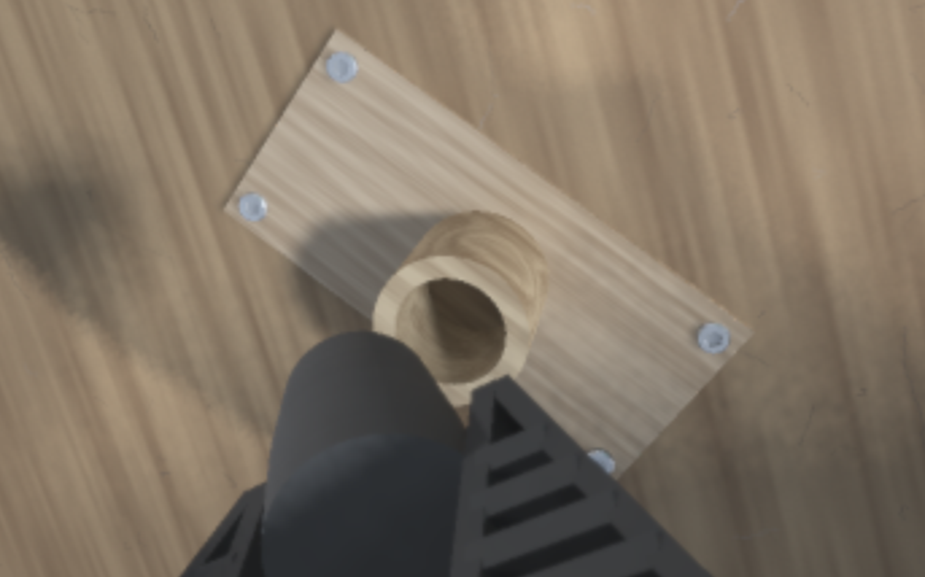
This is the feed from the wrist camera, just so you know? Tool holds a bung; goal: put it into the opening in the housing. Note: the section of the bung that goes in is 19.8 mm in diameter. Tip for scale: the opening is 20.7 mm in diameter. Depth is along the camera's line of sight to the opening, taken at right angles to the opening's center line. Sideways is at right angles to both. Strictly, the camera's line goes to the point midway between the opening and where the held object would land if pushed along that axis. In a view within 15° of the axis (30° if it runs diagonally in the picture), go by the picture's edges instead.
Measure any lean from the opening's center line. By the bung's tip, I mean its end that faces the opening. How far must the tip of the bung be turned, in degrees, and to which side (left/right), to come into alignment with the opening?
18.6 degrees, right

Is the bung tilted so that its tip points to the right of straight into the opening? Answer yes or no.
no

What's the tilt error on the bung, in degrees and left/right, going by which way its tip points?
18.6° left

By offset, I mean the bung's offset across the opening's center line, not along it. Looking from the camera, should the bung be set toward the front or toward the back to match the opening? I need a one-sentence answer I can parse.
It should be set toward the back.

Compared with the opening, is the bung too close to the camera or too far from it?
Too close

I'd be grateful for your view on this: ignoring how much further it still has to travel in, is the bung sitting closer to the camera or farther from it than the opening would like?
closer
